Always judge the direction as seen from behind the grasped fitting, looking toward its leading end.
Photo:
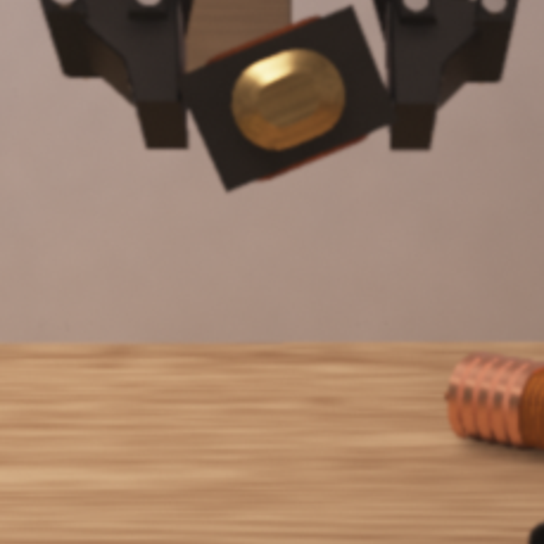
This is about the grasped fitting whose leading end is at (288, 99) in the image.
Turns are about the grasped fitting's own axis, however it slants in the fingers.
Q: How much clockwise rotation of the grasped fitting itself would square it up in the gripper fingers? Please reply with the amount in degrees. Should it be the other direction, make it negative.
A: -22
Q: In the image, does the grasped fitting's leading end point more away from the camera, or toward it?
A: Toward
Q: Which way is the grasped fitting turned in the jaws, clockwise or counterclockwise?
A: Clockwise
